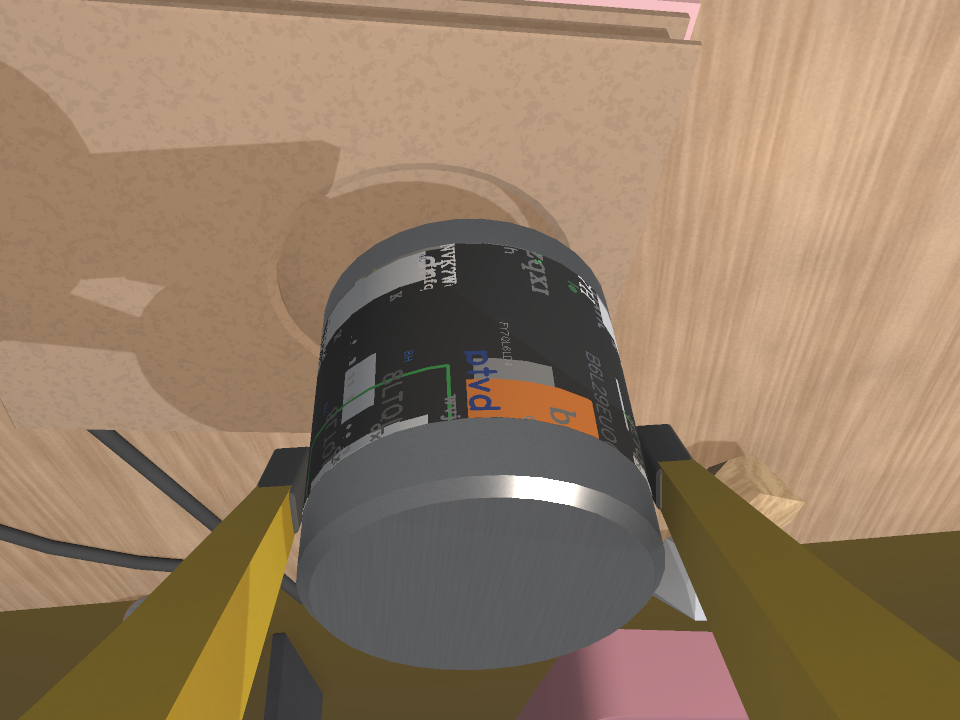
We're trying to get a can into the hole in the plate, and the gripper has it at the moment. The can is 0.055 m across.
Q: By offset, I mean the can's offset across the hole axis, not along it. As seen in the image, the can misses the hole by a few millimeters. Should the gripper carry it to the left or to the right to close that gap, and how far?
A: To the left, 8.3 mm

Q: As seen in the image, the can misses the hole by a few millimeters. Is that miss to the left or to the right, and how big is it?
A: To the right, 8.3 mm

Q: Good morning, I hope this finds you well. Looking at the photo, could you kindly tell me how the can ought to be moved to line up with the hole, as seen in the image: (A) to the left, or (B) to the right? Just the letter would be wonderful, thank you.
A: A

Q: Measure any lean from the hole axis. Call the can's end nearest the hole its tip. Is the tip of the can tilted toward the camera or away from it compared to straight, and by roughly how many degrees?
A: Away from the camera, 3°

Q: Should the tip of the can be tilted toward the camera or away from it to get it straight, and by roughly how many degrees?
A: Toward the camera, 3°

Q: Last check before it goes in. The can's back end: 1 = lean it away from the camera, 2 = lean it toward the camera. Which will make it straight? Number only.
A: 1

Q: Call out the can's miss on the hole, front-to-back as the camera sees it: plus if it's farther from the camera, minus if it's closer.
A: +3.0 mm
